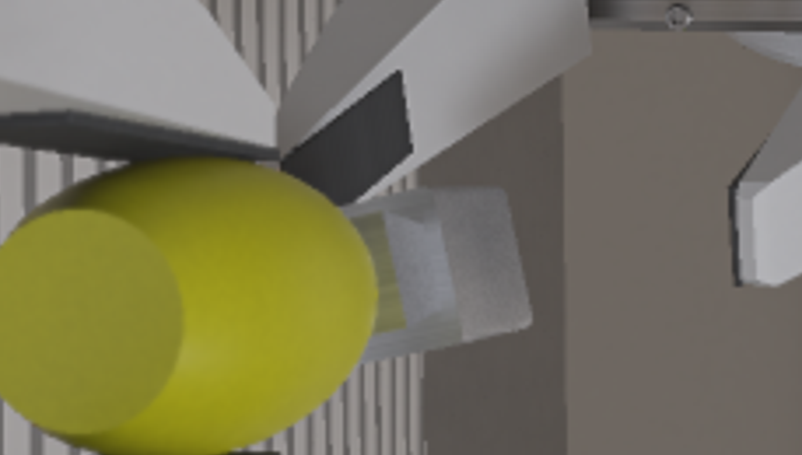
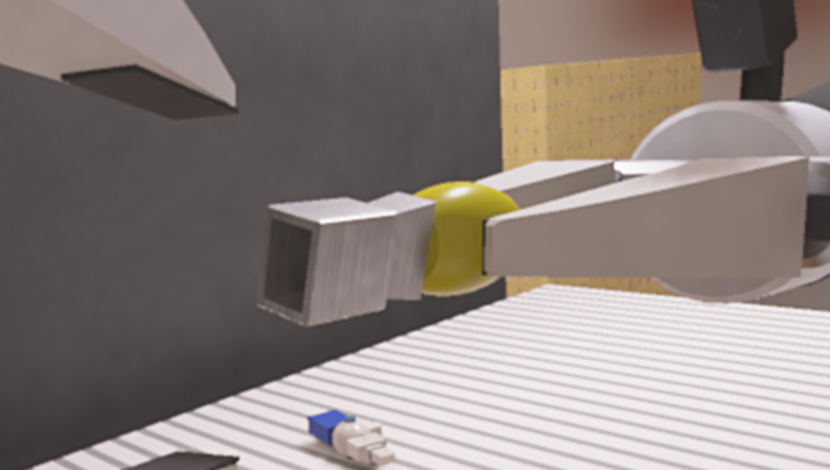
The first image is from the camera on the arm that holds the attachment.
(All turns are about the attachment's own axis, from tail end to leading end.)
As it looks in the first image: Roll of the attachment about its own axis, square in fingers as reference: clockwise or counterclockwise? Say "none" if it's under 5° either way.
Counterclockwise

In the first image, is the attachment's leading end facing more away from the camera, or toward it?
Away

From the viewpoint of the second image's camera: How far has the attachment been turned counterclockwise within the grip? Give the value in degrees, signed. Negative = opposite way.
-11
